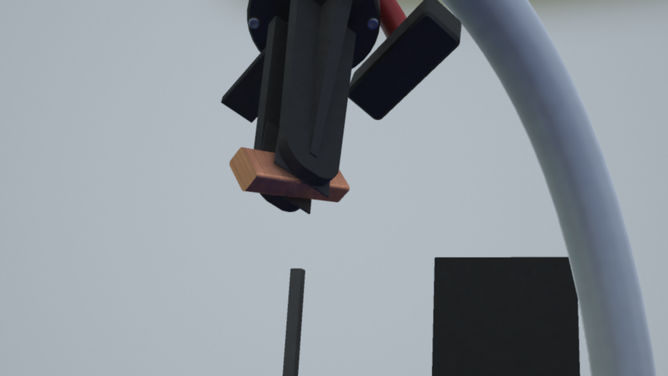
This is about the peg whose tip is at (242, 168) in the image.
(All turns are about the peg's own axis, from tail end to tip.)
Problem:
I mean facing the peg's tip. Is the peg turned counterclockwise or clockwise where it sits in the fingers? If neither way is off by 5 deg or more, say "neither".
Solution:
Counterclockwise

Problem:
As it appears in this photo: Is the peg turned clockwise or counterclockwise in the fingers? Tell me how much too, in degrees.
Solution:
Counterclockwise, 7 deg
